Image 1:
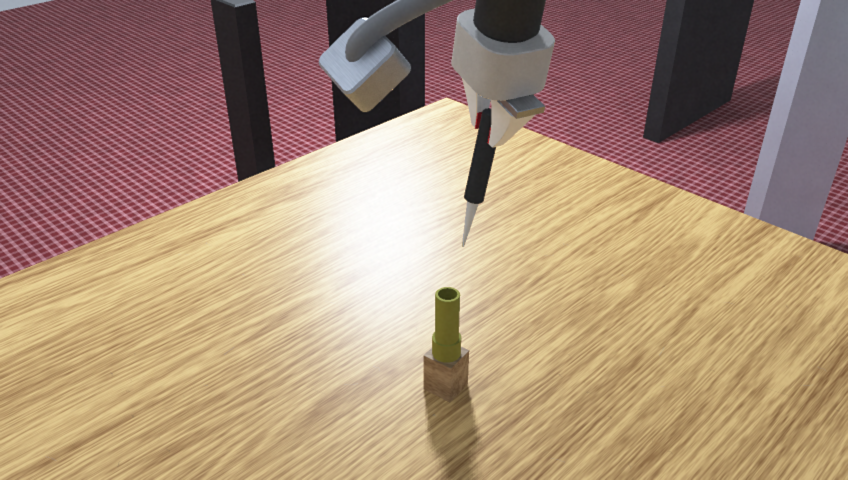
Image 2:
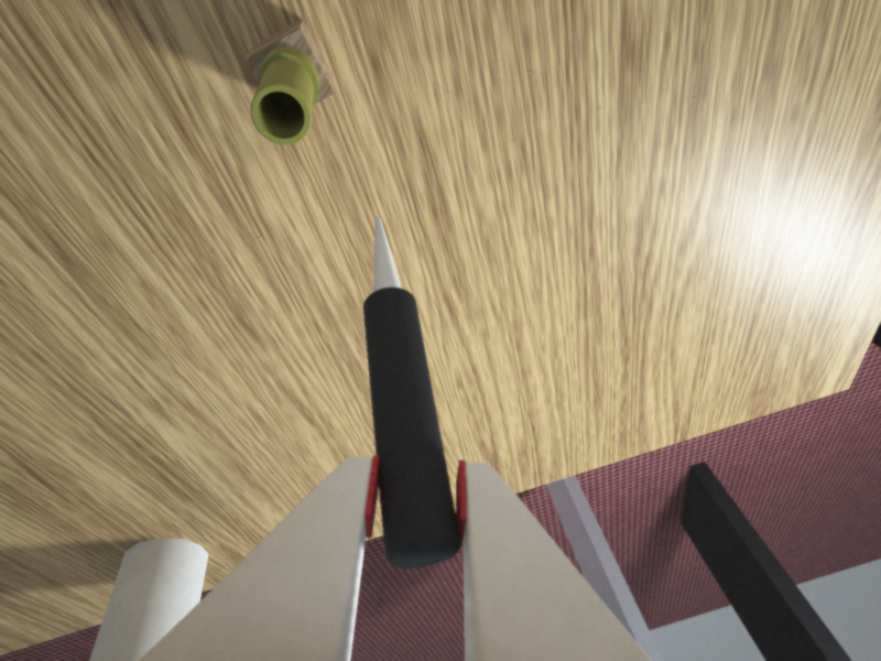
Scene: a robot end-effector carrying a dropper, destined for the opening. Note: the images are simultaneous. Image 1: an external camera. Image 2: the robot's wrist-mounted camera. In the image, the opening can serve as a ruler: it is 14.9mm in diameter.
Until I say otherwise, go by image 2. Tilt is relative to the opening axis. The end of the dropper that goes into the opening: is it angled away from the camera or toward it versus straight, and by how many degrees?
Toward the camera, 11°
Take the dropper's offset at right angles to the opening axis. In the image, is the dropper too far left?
No
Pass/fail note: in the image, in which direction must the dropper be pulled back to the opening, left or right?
Left
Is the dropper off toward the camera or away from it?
away
